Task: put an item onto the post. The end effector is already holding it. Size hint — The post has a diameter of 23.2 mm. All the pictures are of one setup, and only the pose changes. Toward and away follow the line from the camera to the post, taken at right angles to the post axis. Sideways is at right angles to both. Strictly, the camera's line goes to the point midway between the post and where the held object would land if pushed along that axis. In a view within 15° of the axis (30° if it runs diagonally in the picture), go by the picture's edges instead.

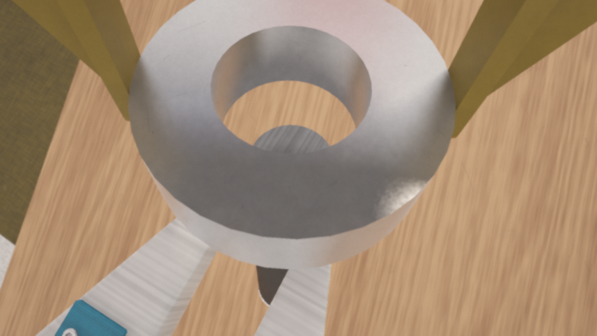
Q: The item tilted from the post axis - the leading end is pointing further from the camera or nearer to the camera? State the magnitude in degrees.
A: 0 degrees

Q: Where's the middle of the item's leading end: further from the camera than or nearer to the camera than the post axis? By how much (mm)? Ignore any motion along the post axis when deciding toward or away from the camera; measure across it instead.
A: Nearer, 2 mm

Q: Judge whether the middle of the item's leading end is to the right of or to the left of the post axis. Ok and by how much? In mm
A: Left, 1 mm
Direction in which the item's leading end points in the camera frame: [0.01, 0.50, 0.87]

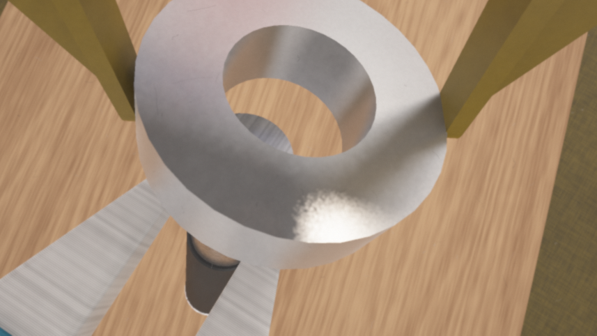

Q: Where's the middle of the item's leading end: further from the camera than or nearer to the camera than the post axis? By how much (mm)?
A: Further, 6 mm

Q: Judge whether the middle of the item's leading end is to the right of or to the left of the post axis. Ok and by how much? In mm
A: Right, 6 mm
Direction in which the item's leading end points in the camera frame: [-0.24, 0.46, 0.85]

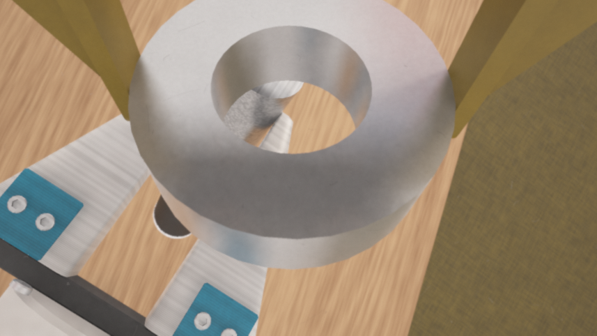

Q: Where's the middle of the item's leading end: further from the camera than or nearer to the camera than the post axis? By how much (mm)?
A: Nearer, 27 mm
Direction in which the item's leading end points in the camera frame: [0.00, 0.50, 0.87]

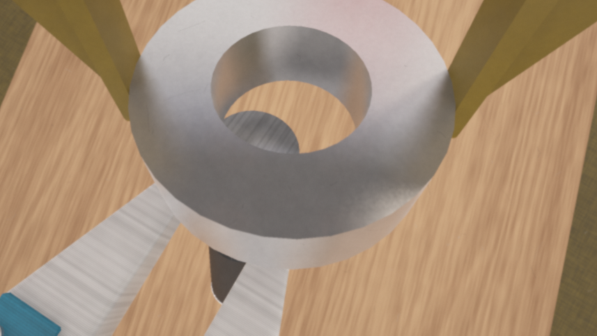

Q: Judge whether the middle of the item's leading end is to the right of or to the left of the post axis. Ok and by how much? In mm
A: Right, 8 mm
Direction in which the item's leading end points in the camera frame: [0.00, 0.50, 0.87]

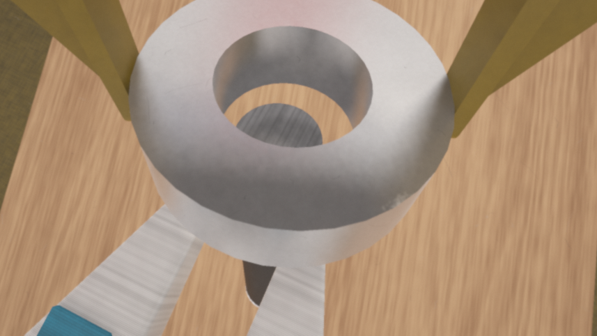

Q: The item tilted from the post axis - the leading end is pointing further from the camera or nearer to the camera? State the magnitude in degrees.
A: Nearer, 2 degrees

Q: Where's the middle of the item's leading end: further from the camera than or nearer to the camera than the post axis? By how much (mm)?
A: Nearer, 4 mm

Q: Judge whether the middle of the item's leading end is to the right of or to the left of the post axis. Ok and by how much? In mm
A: Right, 2 mm
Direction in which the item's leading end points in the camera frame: [-0.04, 0.54, 0.84]

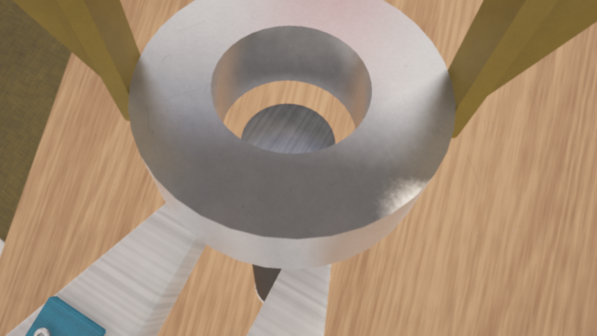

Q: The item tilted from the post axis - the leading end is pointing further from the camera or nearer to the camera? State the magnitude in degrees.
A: 0 degrees

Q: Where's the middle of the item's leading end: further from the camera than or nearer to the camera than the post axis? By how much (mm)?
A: 0 mm

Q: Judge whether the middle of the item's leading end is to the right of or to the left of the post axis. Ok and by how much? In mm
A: 0 mm
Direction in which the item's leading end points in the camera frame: [0.00, 0.50, 0.87]

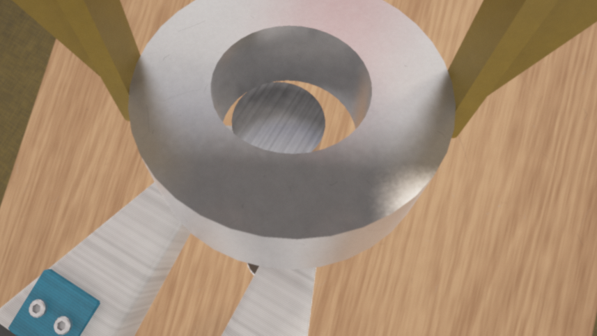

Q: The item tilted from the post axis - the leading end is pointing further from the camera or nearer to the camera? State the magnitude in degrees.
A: Nearer, 3 degrees

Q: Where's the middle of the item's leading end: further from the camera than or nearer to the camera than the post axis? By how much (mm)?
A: Nearer, 5 mm

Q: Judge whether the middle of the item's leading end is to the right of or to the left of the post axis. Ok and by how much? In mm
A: Right, 3 mm
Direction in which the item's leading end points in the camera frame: [0.00, 0.50, 0.87]

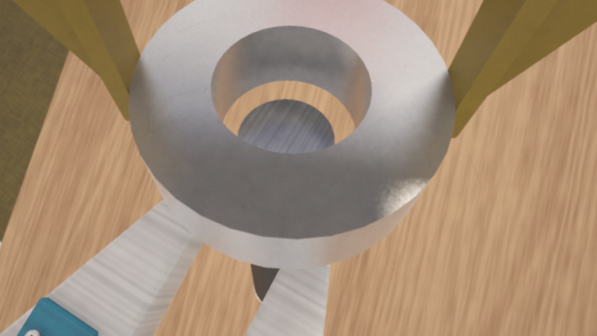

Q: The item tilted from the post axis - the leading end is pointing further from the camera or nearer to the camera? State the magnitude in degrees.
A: 0 degrees

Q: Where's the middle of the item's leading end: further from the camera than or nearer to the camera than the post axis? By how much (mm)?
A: Further, 1 mm

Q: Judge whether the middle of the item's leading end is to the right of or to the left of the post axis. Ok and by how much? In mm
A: Right, 1 mm
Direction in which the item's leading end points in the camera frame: [0.00, 0.50, 0.87]
